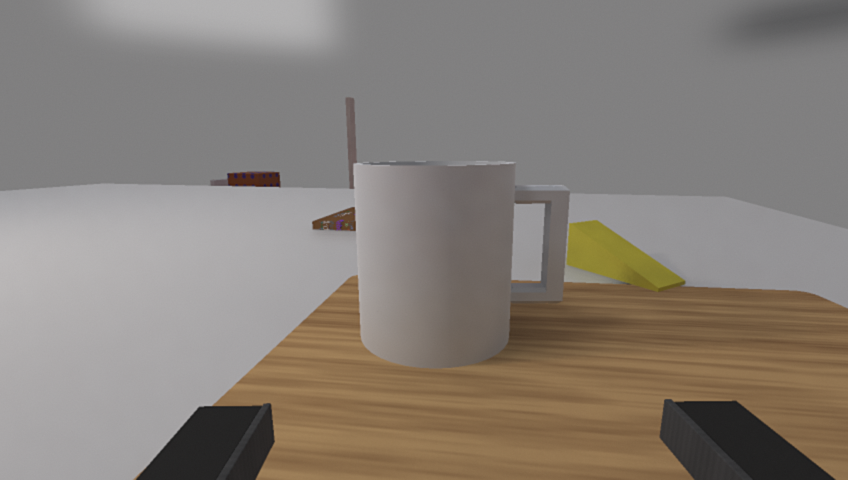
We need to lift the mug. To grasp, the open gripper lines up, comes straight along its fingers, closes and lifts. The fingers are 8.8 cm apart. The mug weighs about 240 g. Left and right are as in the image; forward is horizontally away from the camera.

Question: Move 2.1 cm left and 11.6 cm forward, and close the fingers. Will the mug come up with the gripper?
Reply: No

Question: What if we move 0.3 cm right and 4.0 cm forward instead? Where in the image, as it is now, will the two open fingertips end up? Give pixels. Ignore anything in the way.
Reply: [328, 341] and [601, 339]

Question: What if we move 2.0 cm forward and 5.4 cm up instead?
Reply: [283, 177] and [640, 174]

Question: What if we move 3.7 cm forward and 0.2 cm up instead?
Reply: [315, 340] and [594, 337]

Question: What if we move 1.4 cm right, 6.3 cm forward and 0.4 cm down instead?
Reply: [371, 323] and [603, 321]

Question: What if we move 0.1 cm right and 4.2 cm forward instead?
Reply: [324, 338] and [591, 335]

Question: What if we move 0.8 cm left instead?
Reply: [238, 422] and [625, 418]

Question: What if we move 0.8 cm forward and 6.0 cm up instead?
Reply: [263, 152] and [672, 149]

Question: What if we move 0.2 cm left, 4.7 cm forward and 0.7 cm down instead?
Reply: [318, 350] and [575, 347]
